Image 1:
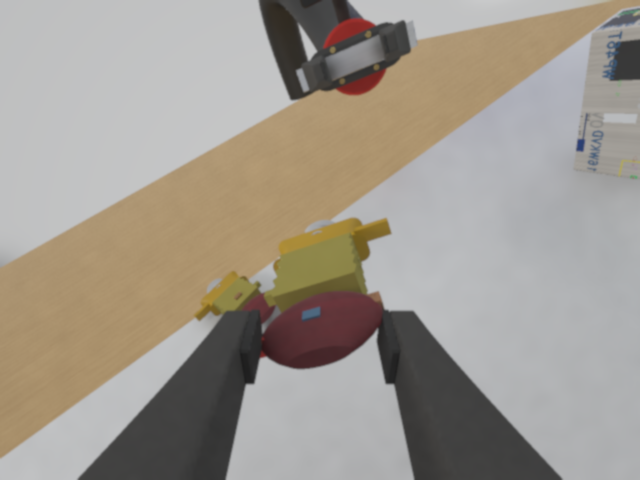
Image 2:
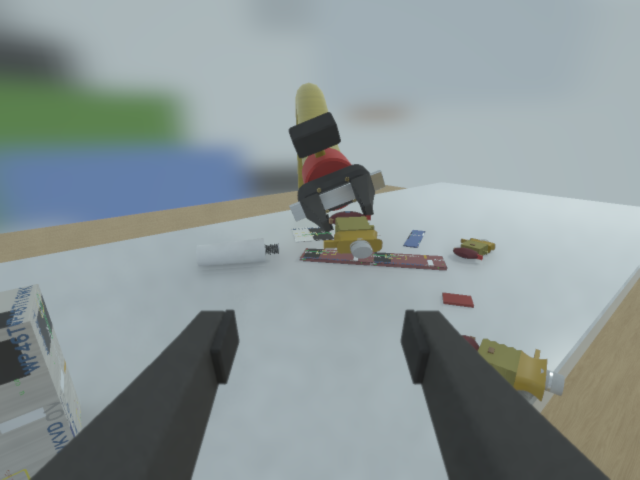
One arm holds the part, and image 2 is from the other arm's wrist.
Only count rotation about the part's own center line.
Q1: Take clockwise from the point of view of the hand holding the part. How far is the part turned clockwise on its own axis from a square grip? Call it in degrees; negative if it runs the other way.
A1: -20.5
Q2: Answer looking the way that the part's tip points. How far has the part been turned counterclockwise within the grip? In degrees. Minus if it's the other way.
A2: 20.5
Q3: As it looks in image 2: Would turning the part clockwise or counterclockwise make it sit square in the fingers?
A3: Counterclockwise
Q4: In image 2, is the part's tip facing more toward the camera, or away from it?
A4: Toward
